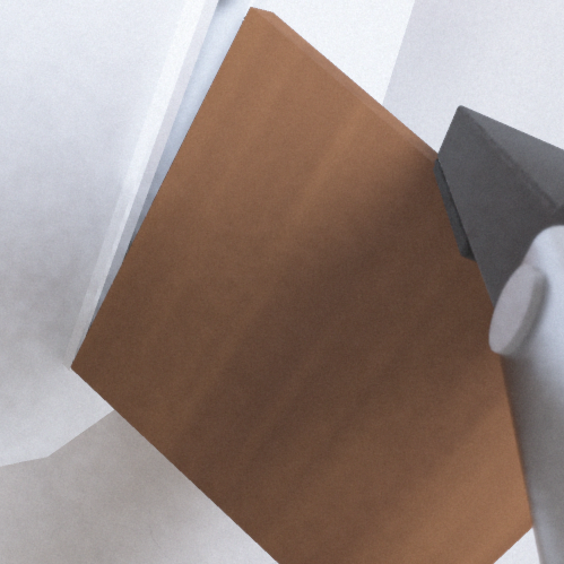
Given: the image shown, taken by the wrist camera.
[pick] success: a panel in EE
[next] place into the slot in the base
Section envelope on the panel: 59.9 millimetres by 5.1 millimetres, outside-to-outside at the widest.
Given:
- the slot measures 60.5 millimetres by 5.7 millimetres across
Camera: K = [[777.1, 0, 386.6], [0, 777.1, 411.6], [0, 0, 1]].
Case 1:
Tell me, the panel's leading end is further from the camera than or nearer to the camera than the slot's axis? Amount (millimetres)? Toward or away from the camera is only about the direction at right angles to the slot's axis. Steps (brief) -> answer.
Leading end at (158, 209), slot at (161, 199)
Gap along the axis ≈ 0.8 mm
Pushed straight in, it lands at (155, 206)
Its miss has a component of 0.0 px nearer to the camera
Scale that way ≈ 3.9 px/mm
Offset = 0.0 / 3.9 = 0.0 mm
=> 0.0 mm
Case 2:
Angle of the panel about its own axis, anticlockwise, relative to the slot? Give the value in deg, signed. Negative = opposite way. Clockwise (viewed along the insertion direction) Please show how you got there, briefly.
Across its leading end, its midline runs from (81, 362) to (261, 8)
Matched to the slot, that would run from (98, 355) to (243, 5)
So it's rolled about 7° clockwise
=> -7
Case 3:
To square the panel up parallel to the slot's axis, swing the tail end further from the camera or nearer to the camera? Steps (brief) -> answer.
If it were straight, the panel would be seen about 60° from end-on
It's seen about 64° from end-on
Its tail end leans 64 - 60 = 4° further from the camera, so its leading end points nearer to the camera
=> Nearer
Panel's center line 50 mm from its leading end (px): (428, 452)
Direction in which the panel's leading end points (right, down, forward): [-0.74, -0.67, 0.09]
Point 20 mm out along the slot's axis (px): (262, 294)
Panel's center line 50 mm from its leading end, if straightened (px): (423, 456)
